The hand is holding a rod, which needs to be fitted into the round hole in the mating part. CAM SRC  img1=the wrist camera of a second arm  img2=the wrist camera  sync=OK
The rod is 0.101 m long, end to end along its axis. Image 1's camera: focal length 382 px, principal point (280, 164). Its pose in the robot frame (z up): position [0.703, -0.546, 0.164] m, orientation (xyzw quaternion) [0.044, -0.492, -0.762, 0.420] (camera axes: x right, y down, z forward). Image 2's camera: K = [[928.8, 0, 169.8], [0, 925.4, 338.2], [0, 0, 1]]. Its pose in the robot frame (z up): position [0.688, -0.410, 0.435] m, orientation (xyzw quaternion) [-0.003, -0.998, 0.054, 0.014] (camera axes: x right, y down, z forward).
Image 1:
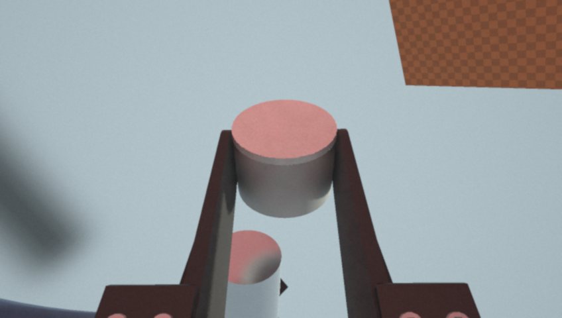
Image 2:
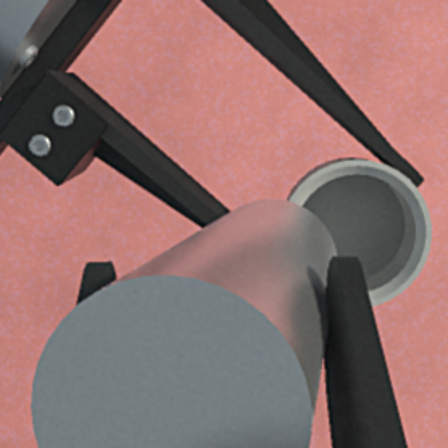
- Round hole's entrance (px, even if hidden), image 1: (284, 183)
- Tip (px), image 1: (246, 255)
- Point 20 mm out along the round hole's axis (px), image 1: (285, 222)
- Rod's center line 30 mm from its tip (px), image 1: (247, 303)
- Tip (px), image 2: (270, 265)
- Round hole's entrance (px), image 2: (355, 235)
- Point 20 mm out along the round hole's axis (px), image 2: (362, 246)
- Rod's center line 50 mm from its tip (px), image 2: (238, 312)
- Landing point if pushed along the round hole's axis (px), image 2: (272, 250)
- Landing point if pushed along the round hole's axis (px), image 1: (241, 207)
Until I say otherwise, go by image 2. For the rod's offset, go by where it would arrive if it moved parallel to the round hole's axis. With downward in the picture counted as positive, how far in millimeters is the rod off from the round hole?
+3.4 mm
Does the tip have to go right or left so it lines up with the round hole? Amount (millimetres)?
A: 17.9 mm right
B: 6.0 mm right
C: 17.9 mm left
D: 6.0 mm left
A
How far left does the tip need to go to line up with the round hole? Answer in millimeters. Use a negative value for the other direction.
-17.9
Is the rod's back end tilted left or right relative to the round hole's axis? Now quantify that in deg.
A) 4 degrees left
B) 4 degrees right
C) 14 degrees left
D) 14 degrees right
A
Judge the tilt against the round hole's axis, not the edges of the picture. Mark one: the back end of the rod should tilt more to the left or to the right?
right
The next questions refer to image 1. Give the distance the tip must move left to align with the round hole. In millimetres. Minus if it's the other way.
-15.1
